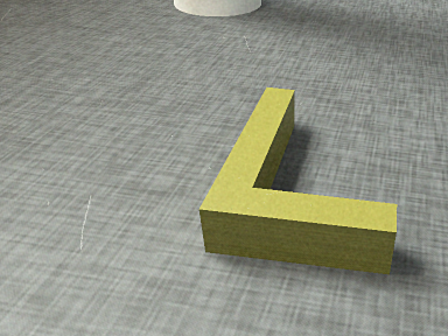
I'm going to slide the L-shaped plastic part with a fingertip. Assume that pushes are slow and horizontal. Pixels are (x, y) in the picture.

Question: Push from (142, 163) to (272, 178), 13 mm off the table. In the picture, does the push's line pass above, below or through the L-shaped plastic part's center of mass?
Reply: Through it

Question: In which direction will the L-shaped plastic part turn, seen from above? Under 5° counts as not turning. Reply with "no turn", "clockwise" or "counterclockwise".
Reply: no turn
